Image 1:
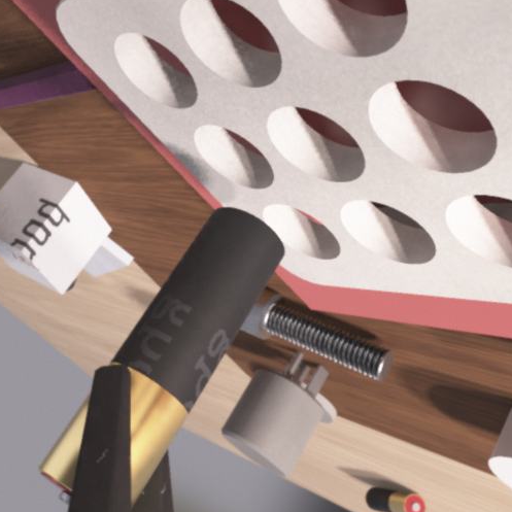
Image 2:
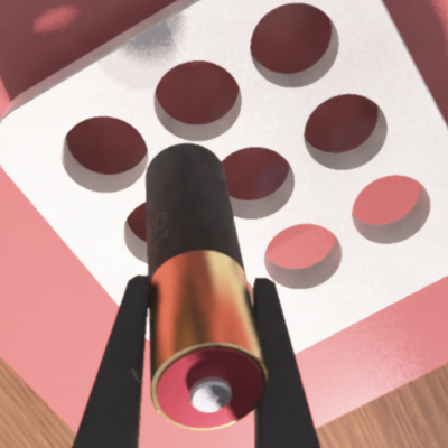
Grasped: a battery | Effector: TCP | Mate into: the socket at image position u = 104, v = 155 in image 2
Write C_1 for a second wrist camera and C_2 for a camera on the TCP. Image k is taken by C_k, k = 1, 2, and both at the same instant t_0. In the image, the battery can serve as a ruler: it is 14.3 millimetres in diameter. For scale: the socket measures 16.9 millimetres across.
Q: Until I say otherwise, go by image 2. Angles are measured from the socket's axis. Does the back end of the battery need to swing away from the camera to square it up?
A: No
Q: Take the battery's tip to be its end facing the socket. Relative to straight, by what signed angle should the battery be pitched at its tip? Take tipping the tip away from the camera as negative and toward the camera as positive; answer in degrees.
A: -1.9°
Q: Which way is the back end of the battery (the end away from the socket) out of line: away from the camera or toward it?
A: Away from the camera
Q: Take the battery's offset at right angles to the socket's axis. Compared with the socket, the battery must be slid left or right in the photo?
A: Left
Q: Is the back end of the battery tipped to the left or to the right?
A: right
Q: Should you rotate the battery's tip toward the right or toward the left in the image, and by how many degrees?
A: Toward the right, 3.6°
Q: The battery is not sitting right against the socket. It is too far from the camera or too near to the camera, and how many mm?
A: Too near to the camera, by 3 mm.
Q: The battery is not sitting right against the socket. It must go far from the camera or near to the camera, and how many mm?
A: Far from the camera, by 3 mm.
